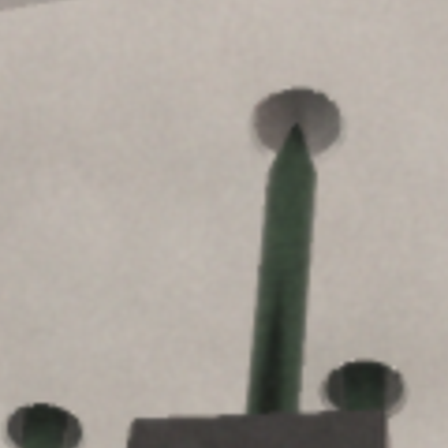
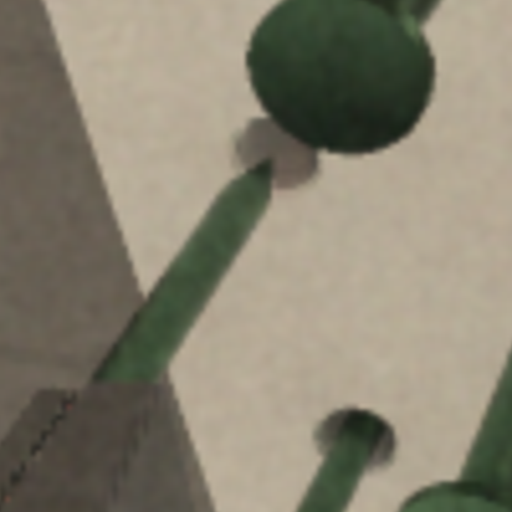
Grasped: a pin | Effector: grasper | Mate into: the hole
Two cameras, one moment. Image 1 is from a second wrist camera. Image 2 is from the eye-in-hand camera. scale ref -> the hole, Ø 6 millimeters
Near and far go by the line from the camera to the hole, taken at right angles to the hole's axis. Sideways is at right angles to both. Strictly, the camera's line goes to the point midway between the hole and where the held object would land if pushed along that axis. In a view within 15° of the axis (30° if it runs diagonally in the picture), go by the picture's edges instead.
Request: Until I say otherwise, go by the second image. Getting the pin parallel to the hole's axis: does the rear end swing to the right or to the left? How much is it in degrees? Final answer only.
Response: Left, 3°
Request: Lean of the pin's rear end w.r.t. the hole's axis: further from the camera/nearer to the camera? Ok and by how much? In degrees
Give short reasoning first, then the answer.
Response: Leading end at [271, 159]
20 mm back along its center line: [156, 332]
If it were straight, that would be at [144, 323]
The difference has a component of 1.0 px further from the camera
At about 12.9 px/mm, that's 1.0 / 12.9 = 0.1 mm
Its rear end leans asin(0.1 / 20) = 0° that way
So: 0°
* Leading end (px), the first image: [296, 126]
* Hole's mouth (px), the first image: [298, 127]
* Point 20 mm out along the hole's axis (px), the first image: [289, 326]
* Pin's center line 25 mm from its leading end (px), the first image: [274, 390]
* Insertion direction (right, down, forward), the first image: [0.05, -0.79, 0.61]
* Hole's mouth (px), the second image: [275, 157]
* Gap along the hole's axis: 0.2 mm
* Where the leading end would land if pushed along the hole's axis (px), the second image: [271, 158]
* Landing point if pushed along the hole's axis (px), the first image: [296, 124]
